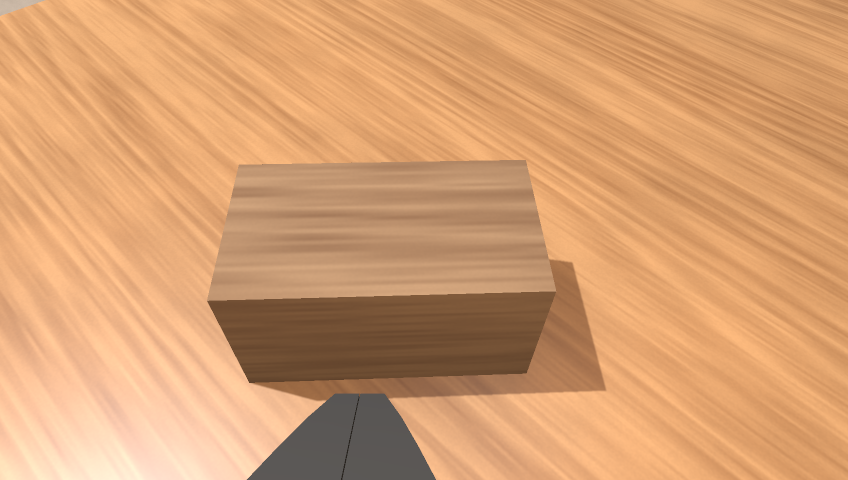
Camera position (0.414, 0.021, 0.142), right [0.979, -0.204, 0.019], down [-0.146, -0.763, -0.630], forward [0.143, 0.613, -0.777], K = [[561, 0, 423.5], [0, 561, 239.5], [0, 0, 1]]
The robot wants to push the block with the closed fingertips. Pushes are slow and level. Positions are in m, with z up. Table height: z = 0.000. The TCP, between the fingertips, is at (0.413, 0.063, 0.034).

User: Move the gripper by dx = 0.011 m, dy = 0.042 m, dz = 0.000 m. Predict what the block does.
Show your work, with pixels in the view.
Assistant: The push goes from (360, 424) to (383, 249).
In the view, it goes mostly up.
The center of mass is at (386, 272). Projected to the push's height, it's at (384, 240).
The push's line passes through the center of mass.
Pushing up, through the center of mass, slides it with almost no turn.
Answer: It slides along with almost no turn.

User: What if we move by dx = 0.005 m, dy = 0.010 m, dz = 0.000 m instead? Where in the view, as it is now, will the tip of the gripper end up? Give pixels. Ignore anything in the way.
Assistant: (378, 372)

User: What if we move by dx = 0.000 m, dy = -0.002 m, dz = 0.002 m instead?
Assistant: (361, 428)
